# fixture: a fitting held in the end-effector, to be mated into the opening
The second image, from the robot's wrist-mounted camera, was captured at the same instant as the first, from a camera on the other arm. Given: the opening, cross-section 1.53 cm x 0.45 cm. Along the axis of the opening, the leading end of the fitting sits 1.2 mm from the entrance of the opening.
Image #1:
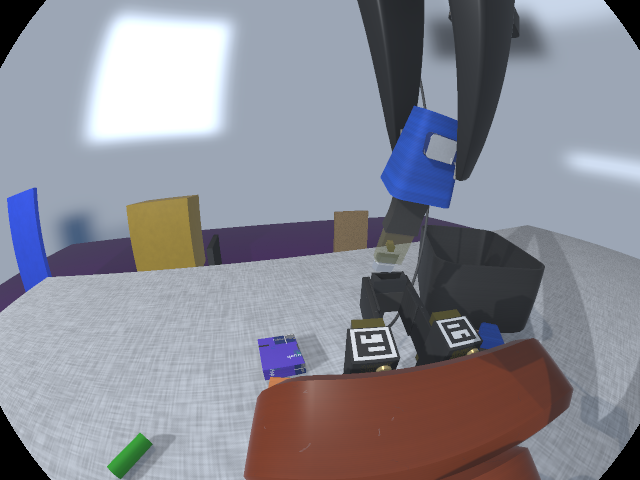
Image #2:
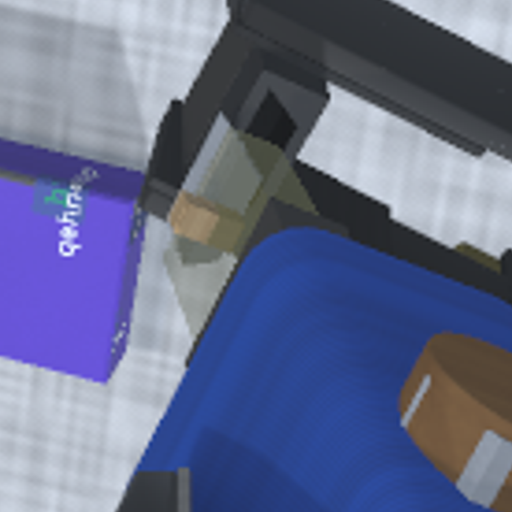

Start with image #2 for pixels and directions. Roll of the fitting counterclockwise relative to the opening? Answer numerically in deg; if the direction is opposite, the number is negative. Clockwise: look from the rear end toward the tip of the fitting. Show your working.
Across its tip, its midline runs from (180, 219) to (231, 120)
Matched to the opening, that would run from (180, 220) to (231, 119)
So it's rolled about 0°
Final answer: 0
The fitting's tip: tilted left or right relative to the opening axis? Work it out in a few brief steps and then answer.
Tip at (205, 170)
50 mm back along its center line: (334, 442)
If it were straight, that would be at (215, 497)
The difference has a component of 121.6 px right
At about 13.56 px/mm, that's 121.6 / 13.56 = 9.0 mm
Its rear end leans asin(9.0 / 50) = 10° that way, so its tip points left
Final answer: left
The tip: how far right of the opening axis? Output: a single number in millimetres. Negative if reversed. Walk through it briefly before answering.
Tip at (205, 170), opening at (254, 157)
Gap along the axis ≈ 1.2 mm
Pushed straight in, it lands at (205, 164)
Its miss has a component of 49.7 px left
Scale that way ≈ 9.88 px/mm
Offset = 49.7 / 9.88 = 5.0 mm
Final answer: -5.0
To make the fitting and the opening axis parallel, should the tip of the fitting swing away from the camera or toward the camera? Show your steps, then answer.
Tip at (205, 170)
50 mm back along its center line: (334, 442)
If it were straight, that would be at (215, 497)
The difference has a component of 40.3 px toward the camera
At about 11.15 px/mm, that's 40.3 / 11.15 = 3.6 mm
Its rear end leans asin(3.6 / 50) = 4° that way, so its tip points away from the camera
Final answer: toward
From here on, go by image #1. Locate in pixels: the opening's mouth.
(389, 276)
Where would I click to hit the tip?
(382, 269)
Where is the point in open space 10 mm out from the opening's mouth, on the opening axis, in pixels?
(392, 261)
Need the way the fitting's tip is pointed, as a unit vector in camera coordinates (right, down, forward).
[-0.15, 0.79, 0.59]
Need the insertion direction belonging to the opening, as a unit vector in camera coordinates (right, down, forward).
[0.01, 0.86, 0.50]
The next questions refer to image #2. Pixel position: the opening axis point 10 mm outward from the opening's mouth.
(259, 207)
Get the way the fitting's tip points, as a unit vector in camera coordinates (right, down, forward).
[-0.19, -0.28, 0.94]
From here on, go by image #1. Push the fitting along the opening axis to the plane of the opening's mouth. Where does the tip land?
(382, 271)
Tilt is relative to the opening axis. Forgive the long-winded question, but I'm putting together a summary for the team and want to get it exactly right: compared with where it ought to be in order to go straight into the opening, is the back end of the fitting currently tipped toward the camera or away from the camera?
Toward
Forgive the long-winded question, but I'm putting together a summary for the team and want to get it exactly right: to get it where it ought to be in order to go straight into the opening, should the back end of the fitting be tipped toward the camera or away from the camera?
Away
